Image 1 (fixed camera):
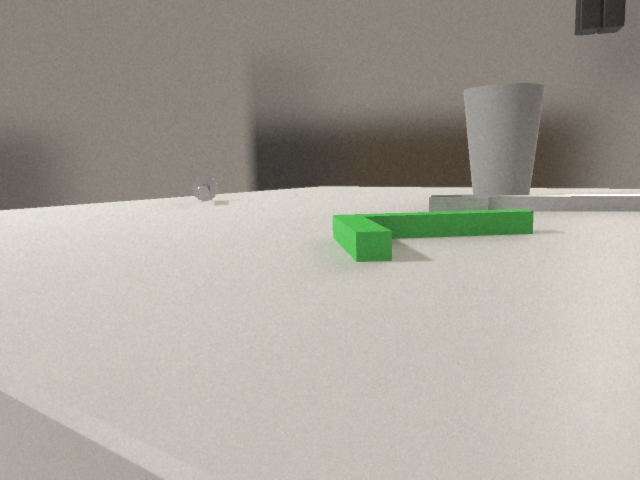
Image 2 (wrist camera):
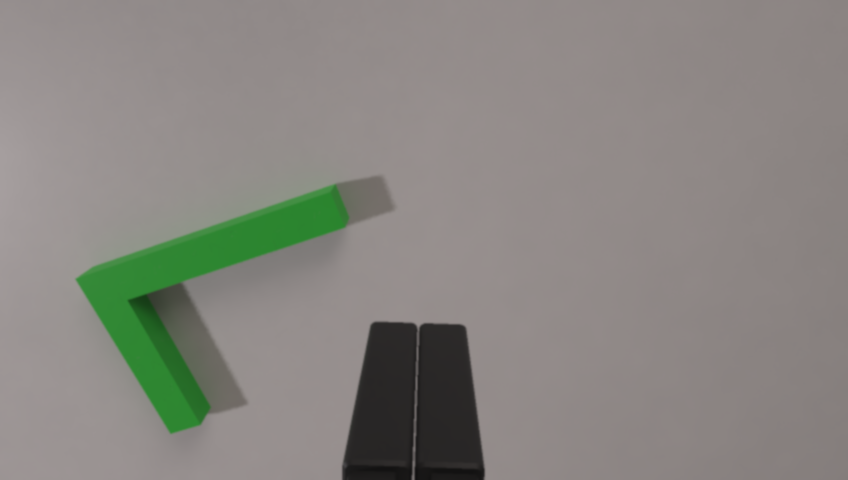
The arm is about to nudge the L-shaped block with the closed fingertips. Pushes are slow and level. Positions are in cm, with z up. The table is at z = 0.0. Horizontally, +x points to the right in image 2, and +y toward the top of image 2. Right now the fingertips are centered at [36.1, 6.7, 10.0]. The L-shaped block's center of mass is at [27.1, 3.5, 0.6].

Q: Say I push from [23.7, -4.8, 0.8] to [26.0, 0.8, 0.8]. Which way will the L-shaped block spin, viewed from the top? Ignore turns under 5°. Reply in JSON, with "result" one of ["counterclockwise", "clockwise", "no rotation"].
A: {"result": "counterclockwise"}
